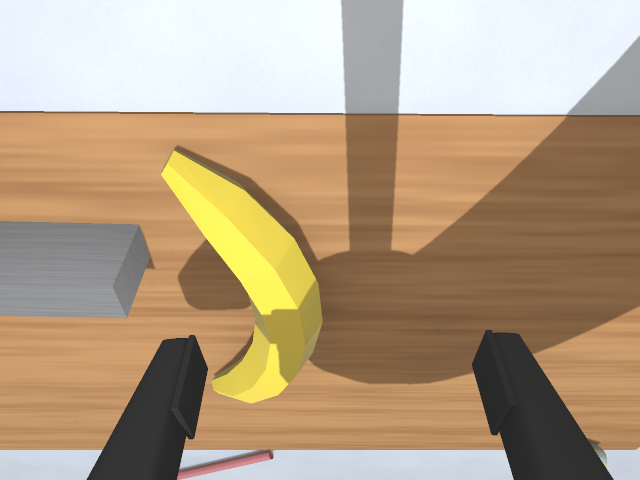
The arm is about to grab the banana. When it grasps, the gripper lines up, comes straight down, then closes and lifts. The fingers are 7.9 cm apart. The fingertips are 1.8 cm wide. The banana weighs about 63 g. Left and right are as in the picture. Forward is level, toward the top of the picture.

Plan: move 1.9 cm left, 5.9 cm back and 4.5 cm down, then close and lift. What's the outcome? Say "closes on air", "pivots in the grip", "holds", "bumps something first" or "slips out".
holds

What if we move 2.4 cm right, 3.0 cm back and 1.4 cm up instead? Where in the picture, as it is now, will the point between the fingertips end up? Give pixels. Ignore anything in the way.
(415, 441)

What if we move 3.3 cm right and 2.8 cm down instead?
(434, 274)

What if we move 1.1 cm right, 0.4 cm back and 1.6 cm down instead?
(370, 310)
